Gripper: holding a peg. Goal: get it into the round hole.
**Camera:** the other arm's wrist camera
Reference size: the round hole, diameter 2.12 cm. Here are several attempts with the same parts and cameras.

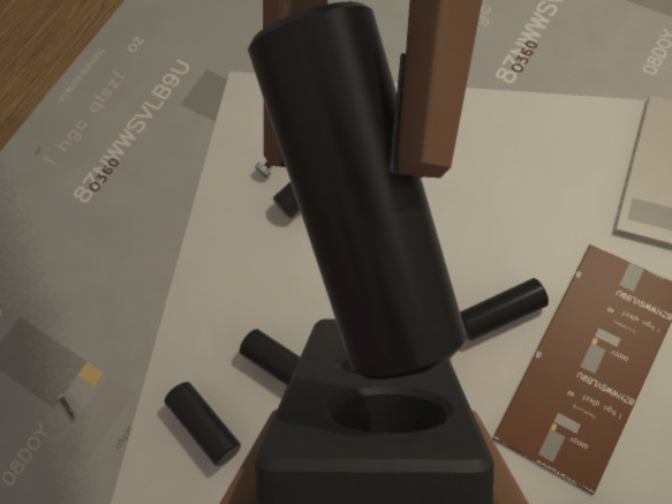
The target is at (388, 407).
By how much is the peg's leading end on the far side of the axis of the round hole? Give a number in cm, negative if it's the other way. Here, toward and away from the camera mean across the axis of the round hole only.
-0.9
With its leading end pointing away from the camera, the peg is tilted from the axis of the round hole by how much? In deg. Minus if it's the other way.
3
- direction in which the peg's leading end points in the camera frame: [0.29, 0.94, 0.18]

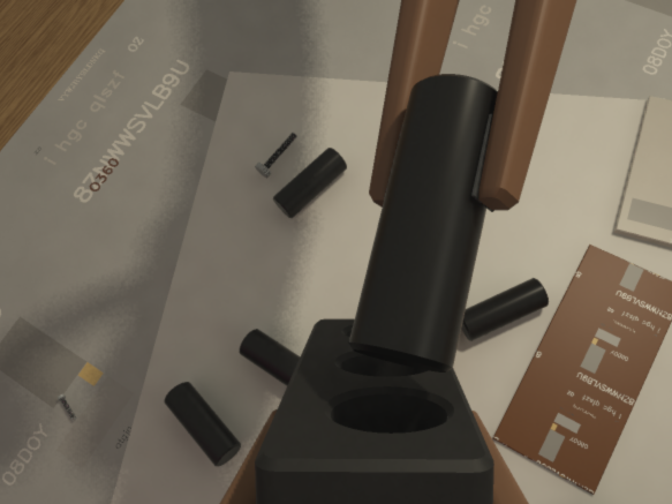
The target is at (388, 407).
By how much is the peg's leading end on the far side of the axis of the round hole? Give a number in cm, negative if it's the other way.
0.2
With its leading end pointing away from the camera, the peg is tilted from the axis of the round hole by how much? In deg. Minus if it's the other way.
-20
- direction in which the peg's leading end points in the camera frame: [-0.24, 0.95, -0.18]

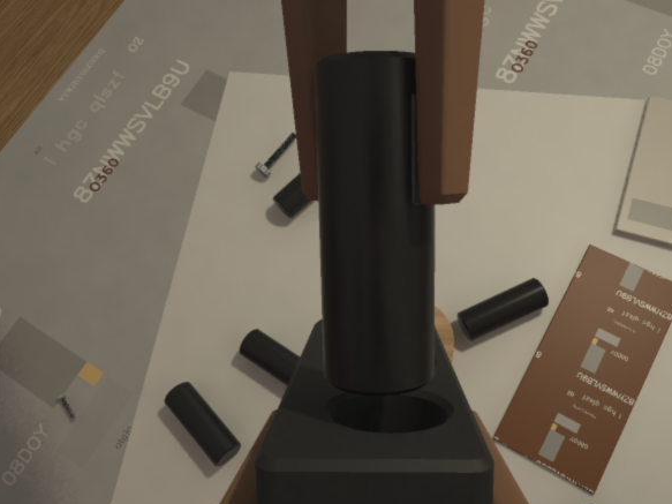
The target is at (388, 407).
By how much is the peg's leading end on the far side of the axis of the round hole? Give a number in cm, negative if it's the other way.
-0.2
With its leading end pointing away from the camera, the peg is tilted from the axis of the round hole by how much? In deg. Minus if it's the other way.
2
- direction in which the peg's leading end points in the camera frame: [0.02, 0.98, 0.18]

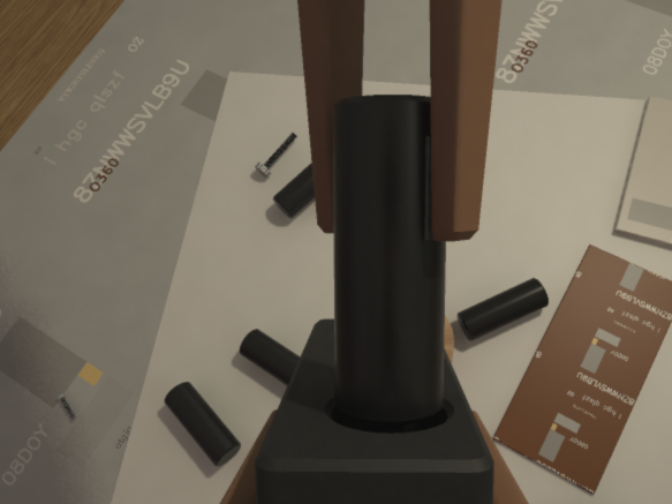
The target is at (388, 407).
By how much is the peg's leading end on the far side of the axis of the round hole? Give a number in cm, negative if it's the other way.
0.0
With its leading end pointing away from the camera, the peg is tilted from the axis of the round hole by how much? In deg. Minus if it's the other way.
0
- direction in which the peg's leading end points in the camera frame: [0.00, 0.99, 0.14]

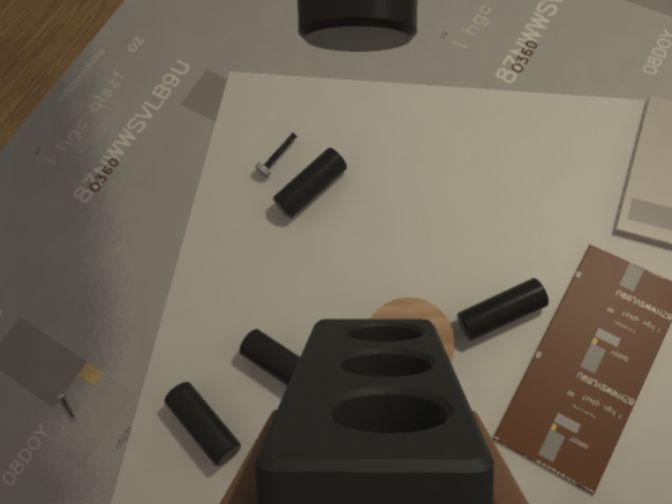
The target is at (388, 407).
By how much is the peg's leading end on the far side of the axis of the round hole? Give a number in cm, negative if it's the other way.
-0.1
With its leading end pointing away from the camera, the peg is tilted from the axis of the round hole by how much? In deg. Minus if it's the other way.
0
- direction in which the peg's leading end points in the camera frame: [0.00, 0.99, 0.14]

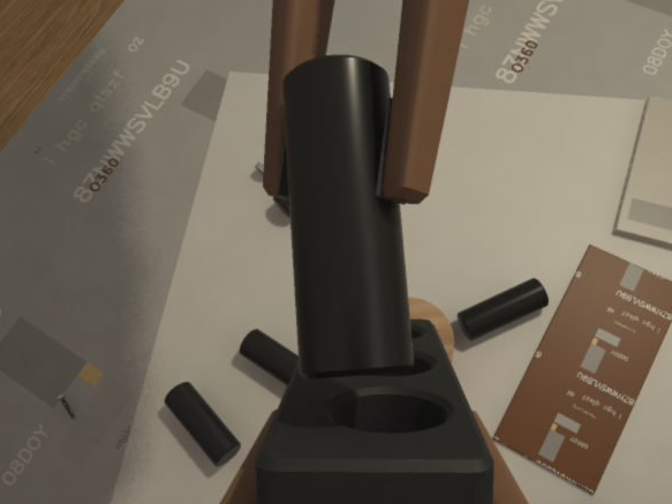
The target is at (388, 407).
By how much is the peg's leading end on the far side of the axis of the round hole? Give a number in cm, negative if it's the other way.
-0.6
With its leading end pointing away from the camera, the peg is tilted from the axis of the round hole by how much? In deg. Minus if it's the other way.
-17
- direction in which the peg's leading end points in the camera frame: [0.08, 0.99, -0.15]

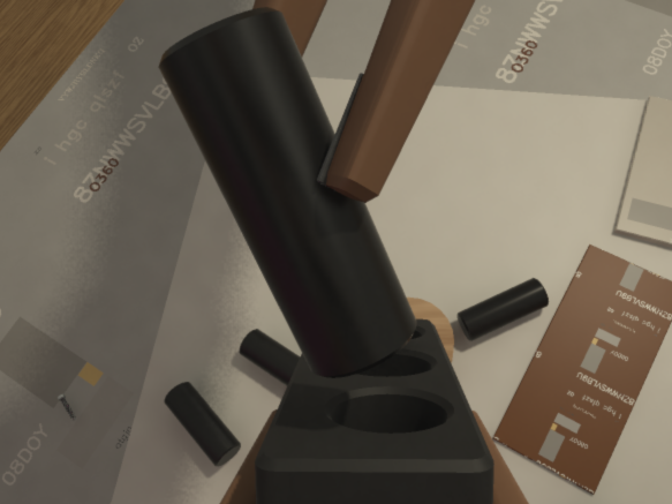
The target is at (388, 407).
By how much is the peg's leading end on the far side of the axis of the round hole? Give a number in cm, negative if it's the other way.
-0.6
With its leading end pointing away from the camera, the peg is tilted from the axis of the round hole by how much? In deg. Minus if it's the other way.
9
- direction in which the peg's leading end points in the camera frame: [0.40, 0.88, 0.26]

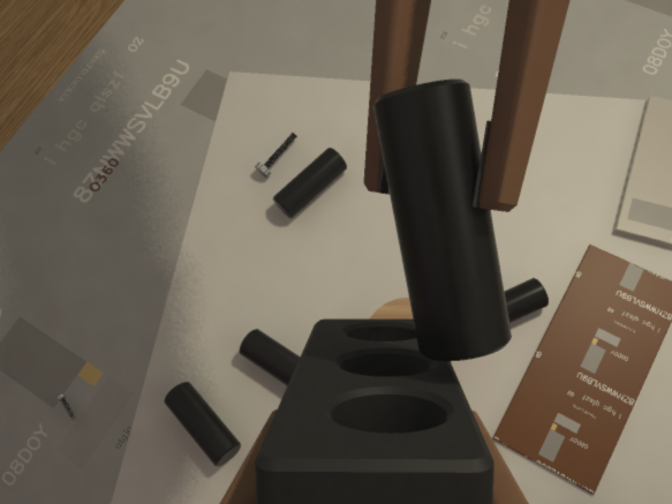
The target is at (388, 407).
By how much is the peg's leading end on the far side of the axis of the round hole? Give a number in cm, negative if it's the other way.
2.1
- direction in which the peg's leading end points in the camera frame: [0.19, 0.97, 0.14]
